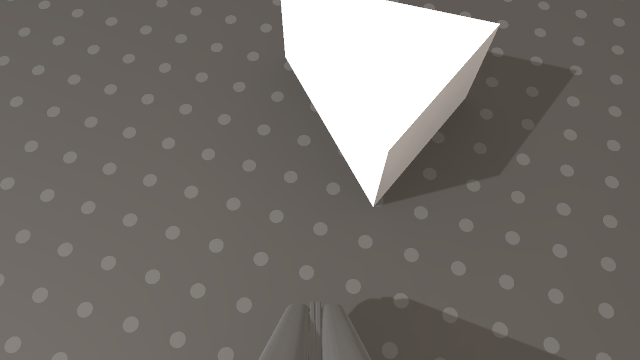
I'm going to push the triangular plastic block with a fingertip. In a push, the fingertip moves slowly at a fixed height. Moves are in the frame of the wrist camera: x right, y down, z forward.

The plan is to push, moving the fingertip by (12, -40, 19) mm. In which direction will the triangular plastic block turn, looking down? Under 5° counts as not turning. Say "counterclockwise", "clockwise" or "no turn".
counterclockwise

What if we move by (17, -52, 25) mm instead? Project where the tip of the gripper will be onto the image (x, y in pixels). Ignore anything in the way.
(385, 80)

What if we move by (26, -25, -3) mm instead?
(454, 194)
